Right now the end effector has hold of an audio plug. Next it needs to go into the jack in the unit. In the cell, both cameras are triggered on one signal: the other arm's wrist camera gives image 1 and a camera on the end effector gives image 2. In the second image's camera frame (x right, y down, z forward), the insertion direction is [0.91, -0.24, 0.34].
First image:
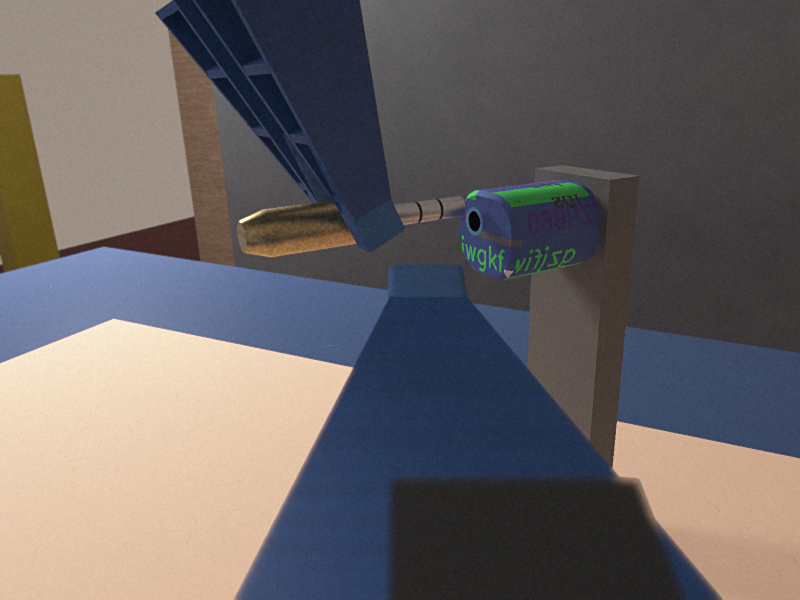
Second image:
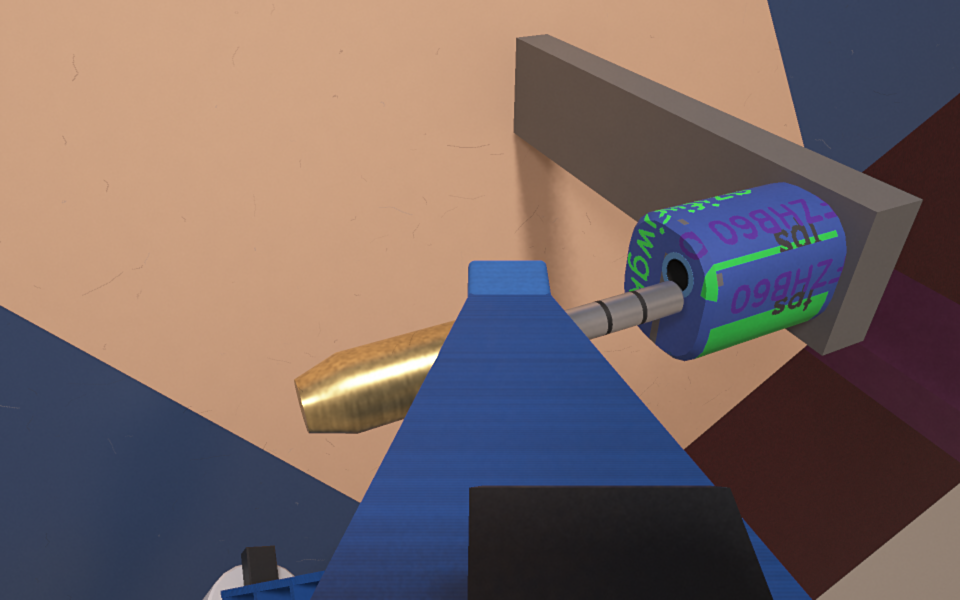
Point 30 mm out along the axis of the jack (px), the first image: (392, 234)
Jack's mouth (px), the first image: (474, 221)
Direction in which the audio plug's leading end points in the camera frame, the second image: [0.91, -0.24, 0.34]
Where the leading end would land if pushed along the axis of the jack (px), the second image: (696, 290)
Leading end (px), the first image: (462, 205)
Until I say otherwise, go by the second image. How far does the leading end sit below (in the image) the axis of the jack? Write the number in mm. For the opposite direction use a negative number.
4
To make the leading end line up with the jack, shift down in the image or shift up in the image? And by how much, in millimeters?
Up, 4 mm
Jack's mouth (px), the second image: (677, 275)
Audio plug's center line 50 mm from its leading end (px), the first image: (314, 226)
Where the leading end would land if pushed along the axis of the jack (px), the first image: (474, 204)
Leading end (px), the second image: (676, 295)
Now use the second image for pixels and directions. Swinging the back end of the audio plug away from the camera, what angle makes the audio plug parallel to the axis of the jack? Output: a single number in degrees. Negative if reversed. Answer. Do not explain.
0
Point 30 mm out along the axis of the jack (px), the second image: (544, 312)
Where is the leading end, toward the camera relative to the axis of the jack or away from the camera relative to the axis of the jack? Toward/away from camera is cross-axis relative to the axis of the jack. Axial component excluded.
Toward
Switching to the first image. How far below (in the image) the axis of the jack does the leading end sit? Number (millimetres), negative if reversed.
-5
